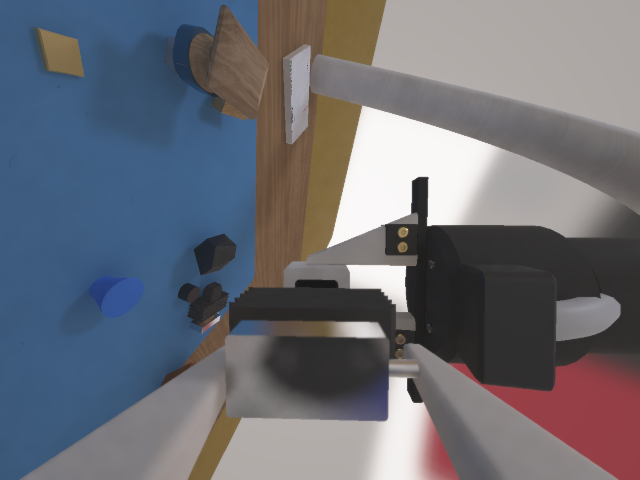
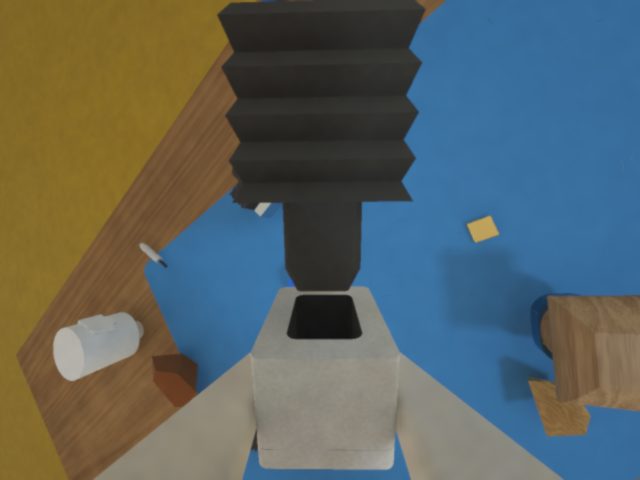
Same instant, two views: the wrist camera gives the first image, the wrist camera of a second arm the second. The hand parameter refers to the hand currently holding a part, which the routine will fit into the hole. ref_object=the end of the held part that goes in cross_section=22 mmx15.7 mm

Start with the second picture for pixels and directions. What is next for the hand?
It's lined up and straight, so push it straight in.

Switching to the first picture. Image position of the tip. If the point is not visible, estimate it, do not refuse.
[316, 300]

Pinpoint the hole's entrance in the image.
[316, 295]

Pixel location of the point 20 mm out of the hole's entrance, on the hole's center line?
[314, 307]

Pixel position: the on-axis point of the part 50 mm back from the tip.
[309, 352]

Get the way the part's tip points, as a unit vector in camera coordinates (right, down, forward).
[0.03, -0.04, 1.00]

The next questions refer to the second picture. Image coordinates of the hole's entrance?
[324, 312]

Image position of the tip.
[322, 278]

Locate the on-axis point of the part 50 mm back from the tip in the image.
[321, 50]

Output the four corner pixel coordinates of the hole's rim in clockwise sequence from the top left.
[296, 294], [351, 294], [364, 339], [284, 339]

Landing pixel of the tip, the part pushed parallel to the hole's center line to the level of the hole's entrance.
[323, 313]

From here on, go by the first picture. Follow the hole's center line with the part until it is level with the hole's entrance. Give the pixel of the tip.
[316, 295]
